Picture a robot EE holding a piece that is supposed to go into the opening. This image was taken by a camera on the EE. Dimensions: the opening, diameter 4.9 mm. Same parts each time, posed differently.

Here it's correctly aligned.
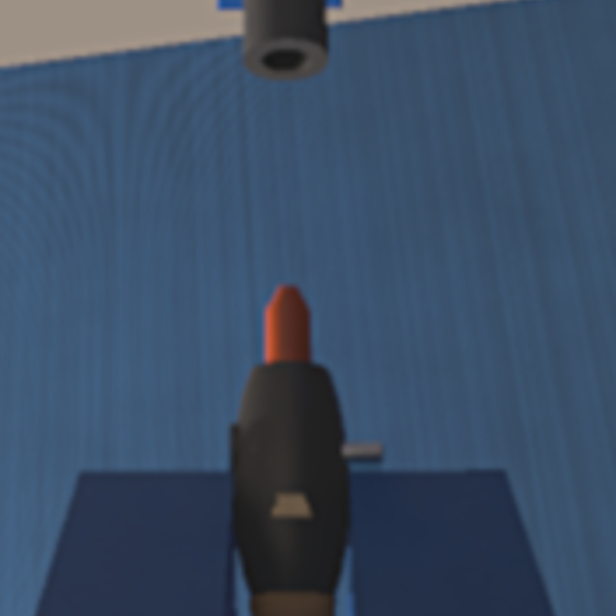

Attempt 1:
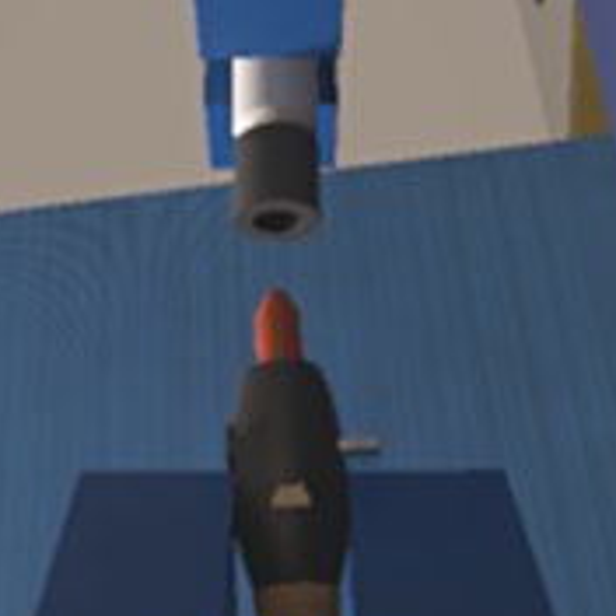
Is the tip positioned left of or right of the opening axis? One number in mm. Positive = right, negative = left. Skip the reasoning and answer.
-0.1

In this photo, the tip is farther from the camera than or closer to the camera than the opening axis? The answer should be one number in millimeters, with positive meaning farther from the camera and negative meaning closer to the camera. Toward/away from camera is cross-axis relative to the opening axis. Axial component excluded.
-1.6

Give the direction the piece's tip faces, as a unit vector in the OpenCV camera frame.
[-0.04, -0.87, 0.50]

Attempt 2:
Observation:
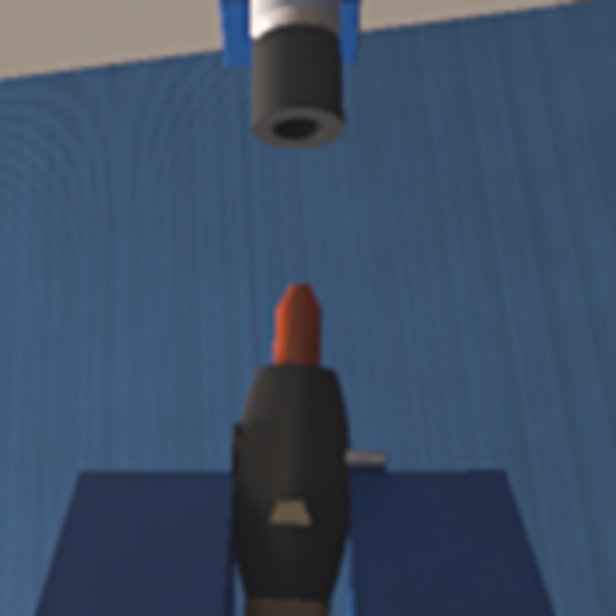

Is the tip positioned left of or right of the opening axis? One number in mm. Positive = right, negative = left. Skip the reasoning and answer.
0.0

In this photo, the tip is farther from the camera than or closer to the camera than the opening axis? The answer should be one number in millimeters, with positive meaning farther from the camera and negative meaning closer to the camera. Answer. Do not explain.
3.6

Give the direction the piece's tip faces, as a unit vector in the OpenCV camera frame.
[0.06, -0.93, 0.35]

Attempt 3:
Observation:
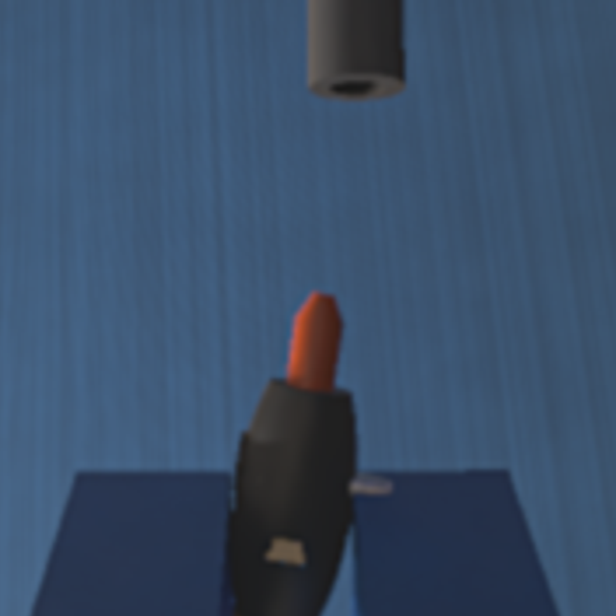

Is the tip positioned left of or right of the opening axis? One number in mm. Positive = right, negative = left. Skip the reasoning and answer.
-3.1

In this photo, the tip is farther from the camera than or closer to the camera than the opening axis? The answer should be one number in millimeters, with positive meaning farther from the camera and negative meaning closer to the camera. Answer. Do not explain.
-0.4

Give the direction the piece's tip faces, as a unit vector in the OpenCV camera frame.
[0.15, -0.99, 0.02]

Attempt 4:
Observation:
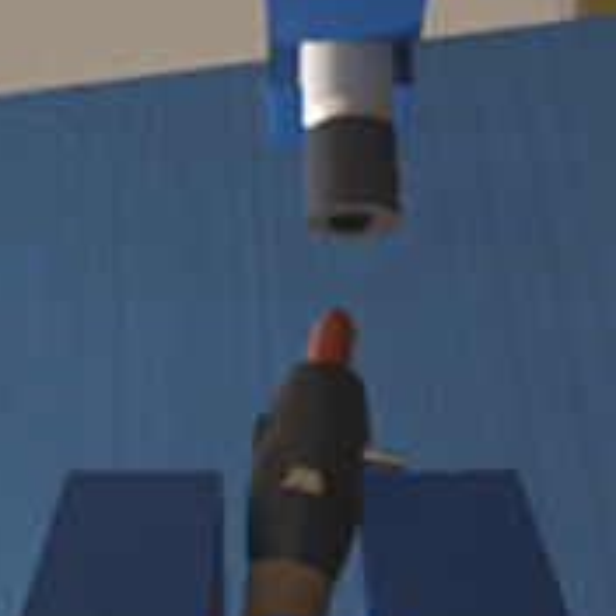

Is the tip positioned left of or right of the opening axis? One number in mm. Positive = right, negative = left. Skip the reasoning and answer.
-1.6

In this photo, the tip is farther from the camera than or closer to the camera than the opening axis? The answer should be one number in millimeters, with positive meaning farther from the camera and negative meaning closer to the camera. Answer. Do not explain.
10.5

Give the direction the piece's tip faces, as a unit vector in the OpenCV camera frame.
[0.20, -0.75, 0.64]

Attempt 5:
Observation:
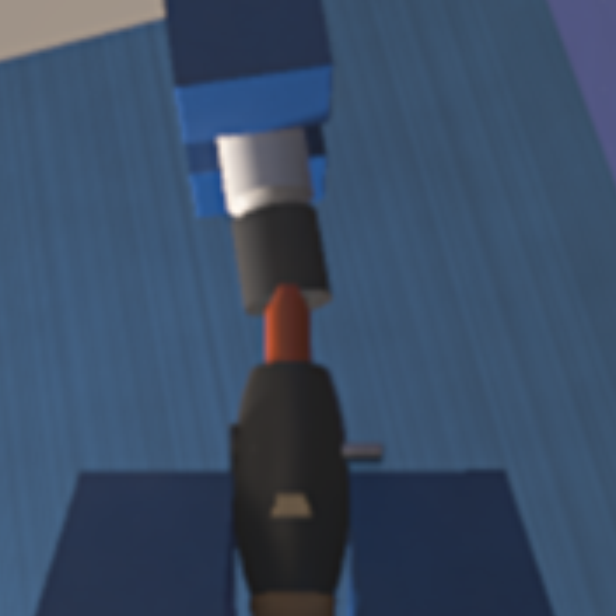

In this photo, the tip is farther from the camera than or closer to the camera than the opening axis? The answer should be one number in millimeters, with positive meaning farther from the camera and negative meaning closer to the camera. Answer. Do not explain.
-6.7

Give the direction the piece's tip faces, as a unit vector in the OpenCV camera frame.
[0.01, -0.91, 0.42]

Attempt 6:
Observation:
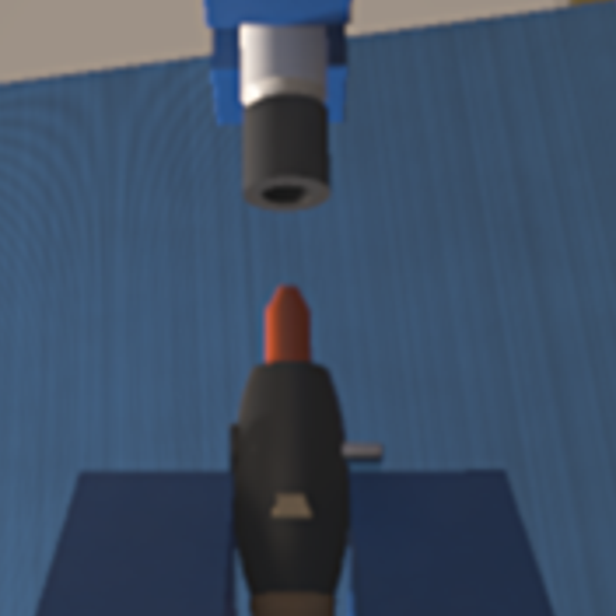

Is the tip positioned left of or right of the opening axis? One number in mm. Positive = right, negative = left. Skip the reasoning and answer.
0.0

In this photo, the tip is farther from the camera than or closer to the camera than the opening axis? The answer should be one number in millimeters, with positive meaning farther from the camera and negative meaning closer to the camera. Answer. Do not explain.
-3.1

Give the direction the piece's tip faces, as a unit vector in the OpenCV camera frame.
[0.01, -0.91, 0.42]
